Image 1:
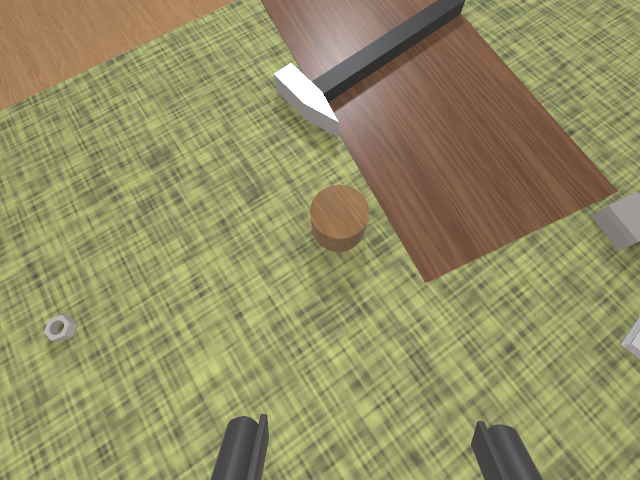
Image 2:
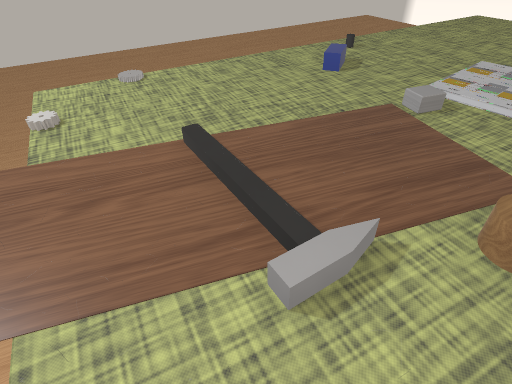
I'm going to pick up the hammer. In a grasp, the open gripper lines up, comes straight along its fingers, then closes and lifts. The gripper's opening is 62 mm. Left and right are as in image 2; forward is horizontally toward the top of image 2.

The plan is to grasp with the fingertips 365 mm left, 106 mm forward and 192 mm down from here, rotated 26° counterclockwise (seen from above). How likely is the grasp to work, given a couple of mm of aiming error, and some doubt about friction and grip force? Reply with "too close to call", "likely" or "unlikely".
unlikely
